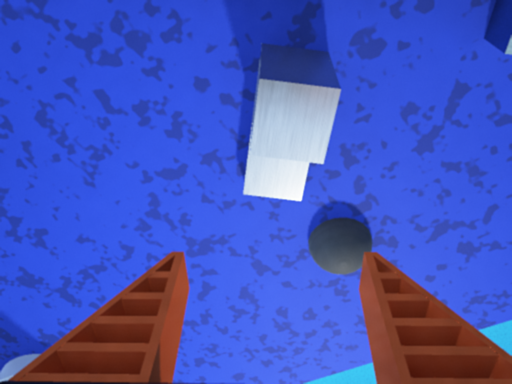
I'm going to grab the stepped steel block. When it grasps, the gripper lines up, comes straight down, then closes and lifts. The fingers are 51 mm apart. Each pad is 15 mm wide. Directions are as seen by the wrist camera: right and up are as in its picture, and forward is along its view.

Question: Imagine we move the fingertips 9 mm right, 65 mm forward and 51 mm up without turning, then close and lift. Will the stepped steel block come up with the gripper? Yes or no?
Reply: Yes
